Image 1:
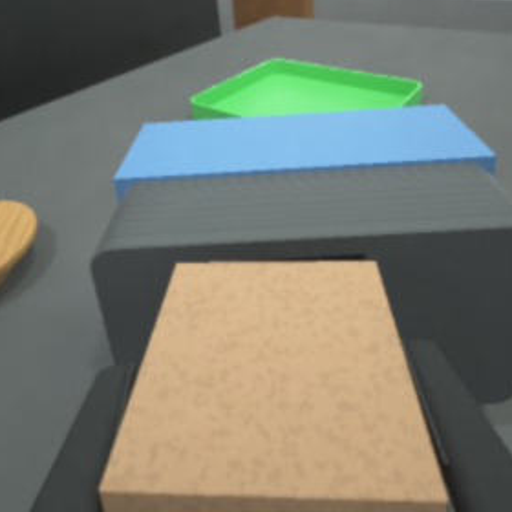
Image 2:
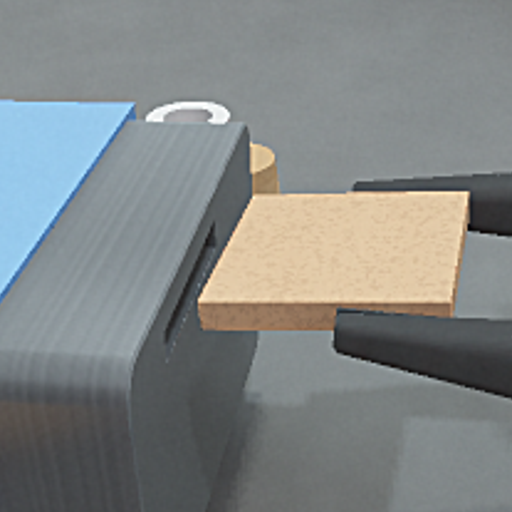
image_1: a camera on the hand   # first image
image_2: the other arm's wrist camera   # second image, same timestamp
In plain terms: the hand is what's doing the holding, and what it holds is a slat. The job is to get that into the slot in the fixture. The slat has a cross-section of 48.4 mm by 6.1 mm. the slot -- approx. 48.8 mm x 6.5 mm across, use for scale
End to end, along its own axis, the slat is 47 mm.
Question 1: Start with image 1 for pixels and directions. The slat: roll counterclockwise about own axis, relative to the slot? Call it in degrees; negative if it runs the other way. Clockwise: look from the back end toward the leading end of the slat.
-1
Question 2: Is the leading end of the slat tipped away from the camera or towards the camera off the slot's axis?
Away
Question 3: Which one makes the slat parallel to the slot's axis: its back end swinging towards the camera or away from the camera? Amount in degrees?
Away, 4°
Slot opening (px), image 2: [192, 286]
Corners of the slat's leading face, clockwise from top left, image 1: [177, 262], [375, 260], [374, 282], [179, 283]
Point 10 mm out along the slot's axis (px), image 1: [276, 300]
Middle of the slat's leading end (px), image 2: [229, 257]
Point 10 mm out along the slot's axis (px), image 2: [238, 288]
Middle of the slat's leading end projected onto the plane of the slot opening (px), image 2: [190, 255]
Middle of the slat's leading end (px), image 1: [275, 272]
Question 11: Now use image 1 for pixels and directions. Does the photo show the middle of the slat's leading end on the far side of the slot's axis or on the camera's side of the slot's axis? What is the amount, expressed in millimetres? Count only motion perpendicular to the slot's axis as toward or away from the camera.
Camera's side, 7.0 mm
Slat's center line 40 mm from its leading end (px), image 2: [423, 256]
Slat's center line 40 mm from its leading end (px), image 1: [270, 452]
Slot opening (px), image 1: [274, 269]
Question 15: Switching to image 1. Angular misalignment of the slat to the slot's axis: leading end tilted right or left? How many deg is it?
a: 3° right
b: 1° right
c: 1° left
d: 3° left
a
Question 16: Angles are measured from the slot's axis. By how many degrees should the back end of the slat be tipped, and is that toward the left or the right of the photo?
3°, toward the right.
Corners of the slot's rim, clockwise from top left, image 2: [214, 220], [216, 247], [167, 361], [164, 333]
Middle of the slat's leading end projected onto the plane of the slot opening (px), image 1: [273, 248]
